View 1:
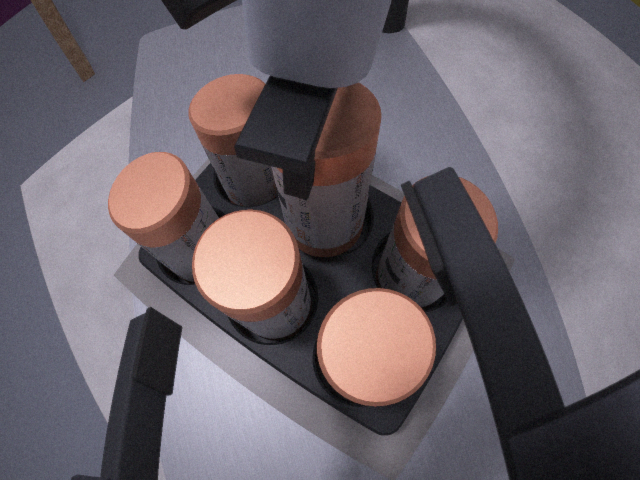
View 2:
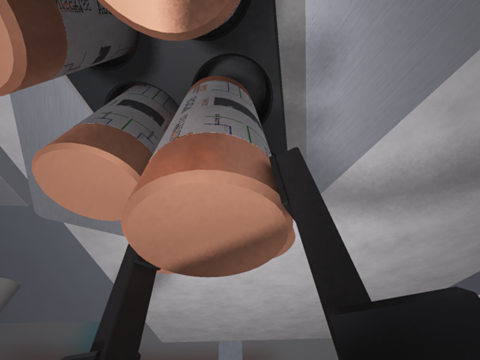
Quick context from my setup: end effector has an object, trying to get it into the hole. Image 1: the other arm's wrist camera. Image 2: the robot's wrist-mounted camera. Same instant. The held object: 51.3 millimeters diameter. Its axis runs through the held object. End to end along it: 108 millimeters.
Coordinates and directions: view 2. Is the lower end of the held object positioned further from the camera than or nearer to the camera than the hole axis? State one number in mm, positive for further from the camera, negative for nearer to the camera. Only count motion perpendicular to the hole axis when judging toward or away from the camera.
6.0

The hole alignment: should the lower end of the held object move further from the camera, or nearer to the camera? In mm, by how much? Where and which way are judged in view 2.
nearer, 6.0 mm

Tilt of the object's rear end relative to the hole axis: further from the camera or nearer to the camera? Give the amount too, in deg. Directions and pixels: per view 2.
nearer, 1°

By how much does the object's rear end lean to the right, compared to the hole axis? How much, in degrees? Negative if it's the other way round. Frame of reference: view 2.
1

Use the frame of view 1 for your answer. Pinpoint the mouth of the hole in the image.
[329, 215]

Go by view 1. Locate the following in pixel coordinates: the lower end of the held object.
[324, 222]

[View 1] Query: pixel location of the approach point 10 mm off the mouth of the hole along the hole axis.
[329, 209]

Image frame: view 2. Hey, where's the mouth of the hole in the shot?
[232, 102]

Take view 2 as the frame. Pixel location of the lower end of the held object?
[219, 113]

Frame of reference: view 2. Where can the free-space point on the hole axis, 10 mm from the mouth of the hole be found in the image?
[232, 106]

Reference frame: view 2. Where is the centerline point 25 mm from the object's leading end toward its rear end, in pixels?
[218, 127]

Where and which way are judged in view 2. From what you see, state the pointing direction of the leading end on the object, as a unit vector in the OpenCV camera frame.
[-0.06, -0.63, 0.77]

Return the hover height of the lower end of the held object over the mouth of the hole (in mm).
10.2 mm

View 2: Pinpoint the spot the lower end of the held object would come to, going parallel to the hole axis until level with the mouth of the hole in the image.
[220, 108]

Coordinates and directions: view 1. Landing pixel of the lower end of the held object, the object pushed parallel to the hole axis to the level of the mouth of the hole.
[324, 228]
